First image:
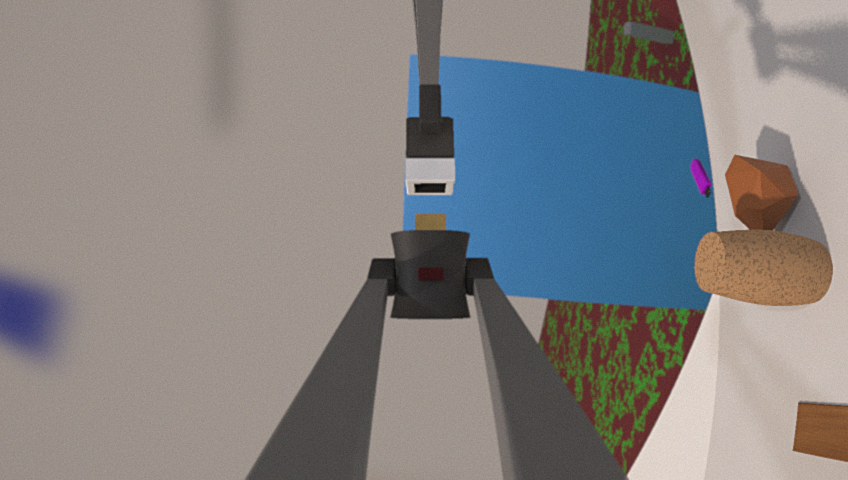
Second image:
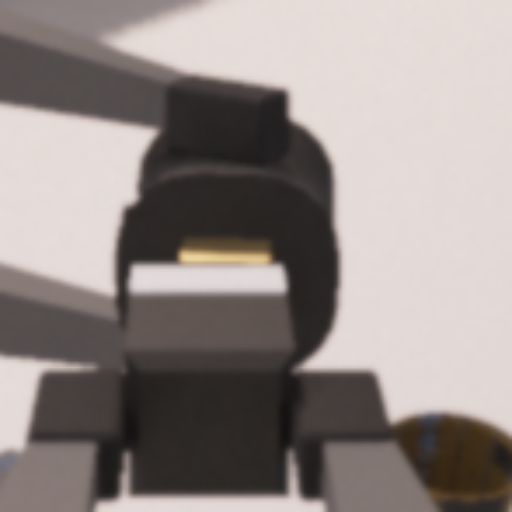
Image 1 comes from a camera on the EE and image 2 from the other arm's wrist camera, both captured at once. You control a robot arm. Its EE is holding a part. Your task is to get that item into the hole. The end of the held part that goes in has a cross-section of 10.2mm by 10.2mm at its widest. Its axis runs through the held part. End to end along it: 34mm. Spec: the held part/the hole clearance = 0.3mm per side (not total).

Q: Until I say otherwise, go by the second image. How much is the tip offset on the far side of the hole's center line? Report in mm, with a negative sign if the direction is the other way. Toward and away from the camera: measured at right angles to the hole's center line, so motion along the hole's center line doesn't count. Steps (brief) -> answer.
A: The second image: tip at x=224, y=300, hole at x=207, y=332
The first image: tip at x=430, y=216, hole at x=430, y=188
Let g be the gap along the axis, d the offset away from the second image's camera, and s the offset to the right in the second image
s ≈ 2.1 mm
In the second image it looks 3.7 mm out along the axis: 0.4 g - 0.92 d + 0.01 s = 3.7
In the first image it looks 9.6 mm out along the axis: 0.95 g + 0.02 d + 0.31 s = 9.6
Solving: g = 9.4 mm, d = 0.1 mm
Answer: 0.1
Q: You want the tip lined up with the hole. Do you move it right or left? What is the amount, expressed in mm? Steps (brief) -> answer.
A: Tip at x=224, y=300, hole at x=207, y=332
Gap along the axis ≈ 9.4 mm
Pushed straight in, it lands at x=225, y=333
Its miss has a component of 18.9 px right
Scale that way ≈ 9.08 px/mm
Offset = 18.9 / 9.08 = 2.1 mm
Answer: 2.1 mm left
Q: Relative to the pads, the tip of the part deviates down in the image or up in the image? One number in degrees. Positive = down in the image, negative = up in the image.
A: 0
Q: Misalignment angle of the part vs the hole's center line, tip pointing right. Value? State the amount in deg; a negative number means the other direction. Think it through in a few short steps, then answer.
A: Tip at x=224, y=300
30 mm back along its center line: x=234, y=214
If it were straight, that would be at x=219, y=215
The difference has a component of 15.1 px right
At about 7.45 px/mm, that's 15.1 / 7.45 = 2.0 mm
Its rear end leans asin(2.0 / 30) = 4° that way, so its tip points left
Answer: -4
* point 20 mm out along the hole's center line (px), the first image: x=430, y=245
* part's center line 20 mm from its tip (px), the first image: x=430, y=275
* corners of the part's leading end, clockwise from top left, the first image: x=415, y=213, x=445, y=213, x=443, y=218, x=416, y=218
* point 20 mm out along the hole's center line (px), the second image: x=205, y=267
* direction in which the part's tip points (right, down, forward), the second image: [-0.07, 0.37, -0.93]
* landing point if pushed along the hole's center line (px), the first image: x=430, y=190
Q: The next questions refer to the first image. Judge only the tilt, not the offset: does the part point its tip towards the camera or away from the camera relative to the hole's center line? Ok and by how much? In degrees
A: 4° towards
